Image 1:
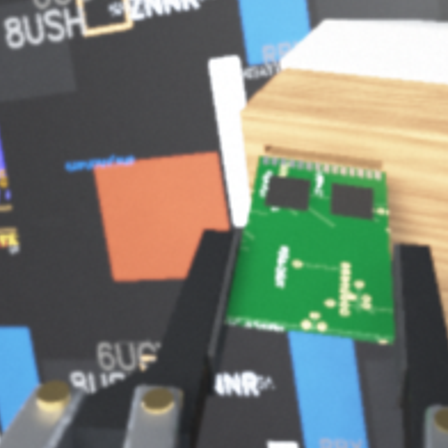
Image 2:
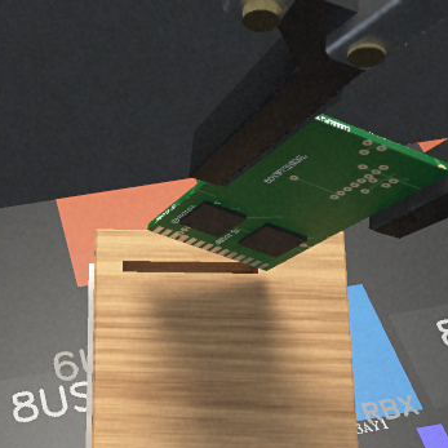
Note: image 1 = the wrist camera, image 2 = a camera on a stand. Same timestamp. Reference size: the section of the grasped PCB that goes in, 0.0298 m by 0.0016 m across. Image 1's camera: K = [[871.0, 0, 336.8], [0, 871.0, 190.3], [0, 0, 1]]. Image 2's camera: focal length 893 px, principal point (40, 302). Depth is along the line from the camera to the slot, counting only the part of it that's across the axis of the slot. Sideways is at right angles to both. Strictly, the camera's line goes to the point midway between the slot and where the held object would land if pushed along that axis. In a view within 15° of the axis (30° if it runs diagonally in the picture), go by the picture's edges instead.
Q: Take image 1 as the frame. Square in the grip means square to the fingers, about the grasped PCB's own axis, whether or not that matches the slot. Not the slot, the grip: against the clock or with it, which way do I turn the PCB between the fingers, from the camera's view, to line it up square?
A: against

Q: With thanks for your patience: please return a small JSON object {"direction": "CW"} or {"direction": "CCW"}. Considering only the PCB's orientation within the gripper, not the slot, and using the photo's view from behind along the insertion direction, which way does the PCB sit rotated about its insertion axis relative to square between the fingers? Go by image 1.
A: {"direction": "CW"}

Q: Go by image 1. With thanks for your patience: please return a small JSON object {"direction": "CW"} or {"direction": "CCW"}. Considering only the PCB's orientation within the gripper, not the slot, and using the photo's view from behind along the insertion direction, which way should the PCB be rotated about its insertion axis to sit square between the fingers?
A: {"direction": "CCW"}

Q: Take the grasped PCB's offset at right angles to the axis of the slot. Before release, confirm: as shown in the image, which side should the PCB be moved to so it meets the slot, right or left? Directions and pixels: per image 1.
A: Left

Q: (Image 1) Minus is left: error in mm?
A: 1.4 mm

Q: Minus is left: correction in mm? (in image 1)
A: -1.4 mm

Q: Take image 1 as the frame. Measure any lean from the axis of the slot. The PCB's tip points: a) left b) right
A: a

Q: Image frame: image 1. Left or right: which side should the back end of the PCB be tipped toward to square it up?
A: Left

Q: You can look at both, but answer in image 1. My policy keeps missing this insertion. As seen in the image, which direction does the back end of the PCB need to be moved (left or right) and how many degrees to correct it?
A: Left, 16 degrees

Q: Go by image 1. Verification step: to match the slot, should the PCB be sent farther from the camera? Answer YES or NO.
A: YES

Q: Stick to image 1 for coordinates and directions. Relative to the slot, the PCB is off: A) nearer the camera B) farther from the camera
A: A

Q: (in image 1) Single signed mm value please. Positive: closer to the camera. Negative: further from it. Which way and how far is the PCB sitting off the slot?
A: 3.6

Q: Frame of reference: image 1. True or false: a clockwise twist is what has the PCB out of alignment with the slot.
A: True

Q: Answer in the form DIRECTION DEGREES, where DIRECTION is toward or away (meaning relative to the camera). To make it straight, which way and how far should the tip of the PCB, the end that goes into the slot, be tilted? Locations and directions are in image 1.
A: toward 12

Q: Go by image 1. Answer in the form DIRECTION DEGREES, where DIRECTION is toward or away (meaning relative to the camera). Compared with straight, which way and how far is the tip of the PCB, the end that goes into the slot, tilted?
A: away 12

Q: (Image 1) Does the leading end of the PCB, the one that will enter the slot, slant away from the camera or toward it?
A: away
